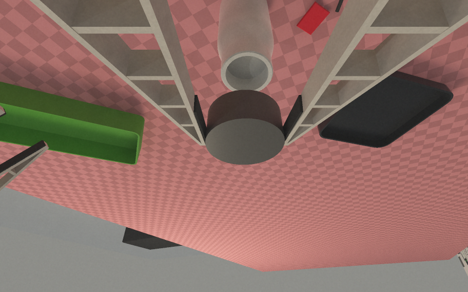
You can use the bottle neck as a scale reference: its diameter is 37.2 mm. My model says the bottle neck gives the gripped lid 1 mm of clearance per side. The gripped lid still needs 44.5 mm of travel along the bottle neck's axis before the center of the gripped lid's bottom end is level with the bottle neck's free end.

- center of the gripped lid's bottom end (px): [243, 117]
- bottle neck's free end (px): [246, 75]
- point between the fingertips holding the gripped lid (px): [243, 139]
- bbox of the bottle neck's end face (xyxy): [221, 52, 272, 93]
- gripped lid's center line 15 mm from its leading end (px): [244, 137]
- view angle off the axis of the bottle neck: 38 degrees
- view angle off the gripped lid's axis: 48 degrees
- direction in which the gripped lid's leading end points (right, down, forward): [0.00, -0.82, 0.58]
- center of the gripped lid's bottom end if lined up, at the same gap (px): [249, 122]
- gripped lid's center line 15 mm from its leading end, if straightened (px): [244, 137]
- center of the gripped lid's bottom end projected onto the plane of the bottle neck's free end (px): [242, 69]

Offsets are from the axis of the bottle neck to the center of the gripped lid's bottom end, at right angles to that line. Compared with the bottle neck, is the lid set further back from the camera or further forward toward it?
Further forward

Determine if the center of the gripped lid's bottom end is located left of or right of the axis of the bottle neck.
left

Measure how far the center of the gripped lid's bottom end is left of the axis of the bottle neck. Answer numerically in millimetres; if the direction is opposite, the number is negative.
3.0

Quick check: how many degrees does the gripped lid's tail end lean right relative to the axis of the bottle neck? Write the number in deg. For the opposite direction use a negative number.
0
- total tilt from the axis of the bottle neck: 0 degrees
